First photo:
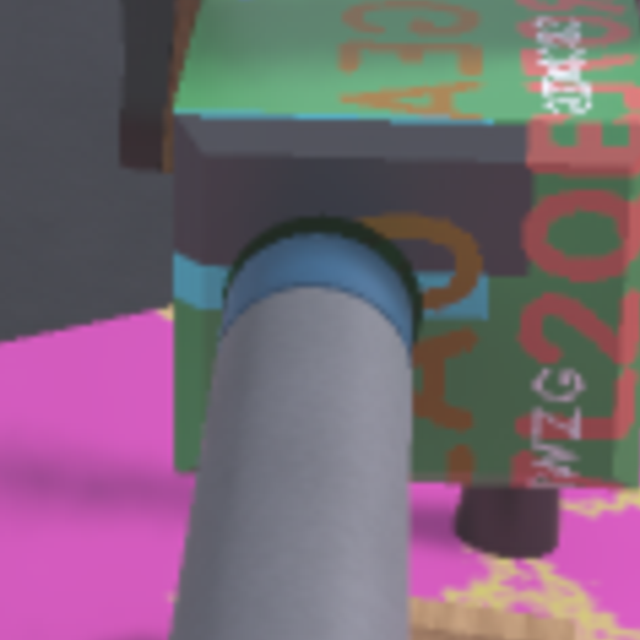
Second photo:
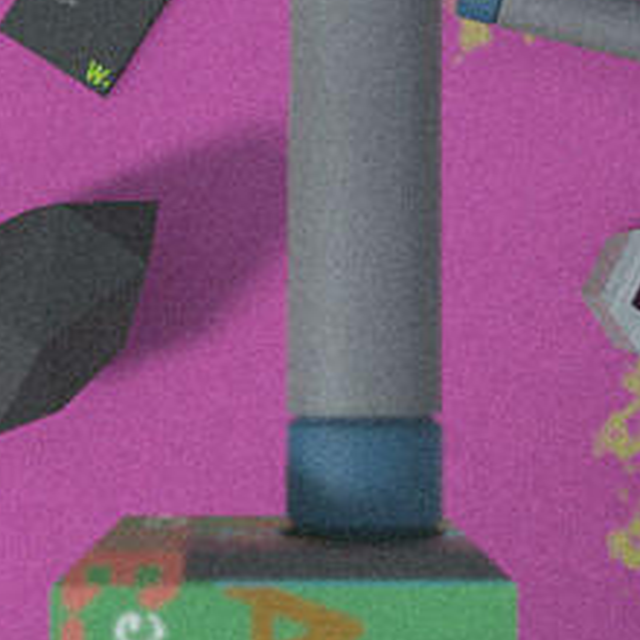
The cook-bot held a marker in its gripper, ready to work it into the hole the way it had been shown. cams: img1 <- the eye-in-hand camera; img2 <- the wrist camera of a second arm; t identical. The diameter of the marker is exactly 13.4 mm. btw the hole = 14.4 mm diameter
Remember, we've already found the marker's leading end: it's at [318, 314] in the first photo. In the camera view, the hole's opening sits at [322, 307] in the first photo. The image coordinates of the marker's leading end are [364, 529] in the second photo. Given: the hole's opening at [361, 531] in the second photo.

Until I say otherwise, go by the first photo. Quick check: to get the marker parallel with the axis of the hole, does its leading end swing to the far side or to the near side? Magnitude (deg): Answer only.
0°
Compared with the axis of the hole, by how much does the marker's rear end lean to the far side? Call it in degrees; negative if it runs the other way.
0
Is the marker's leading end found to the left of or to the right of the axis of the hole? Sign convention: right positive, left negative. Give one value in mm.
0
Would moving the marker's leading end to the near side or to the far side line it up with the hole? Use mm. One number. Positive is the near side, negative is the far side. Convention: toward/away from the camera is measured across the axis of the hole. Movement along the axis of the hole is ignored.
0
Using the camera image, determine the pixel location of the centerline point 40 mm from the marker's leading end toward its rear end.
[290, 624]
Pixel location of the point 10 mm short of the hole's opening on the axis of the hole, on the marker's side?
[316, 372]
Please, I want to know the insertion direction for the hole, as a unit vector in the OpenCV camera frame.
[0.04, -0.35, 0.94]
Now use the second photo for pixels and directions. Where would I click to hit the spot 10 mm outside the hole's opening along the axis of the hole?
[362, 412]
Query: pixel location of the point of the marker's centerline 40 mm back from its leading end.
[365, 65]
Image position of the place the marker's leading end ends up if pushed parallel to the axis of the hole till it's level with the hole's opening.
[364, 531]
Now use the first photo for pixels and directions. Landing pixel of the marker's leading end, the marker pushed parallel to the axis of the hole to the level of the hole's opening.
[318, 313]
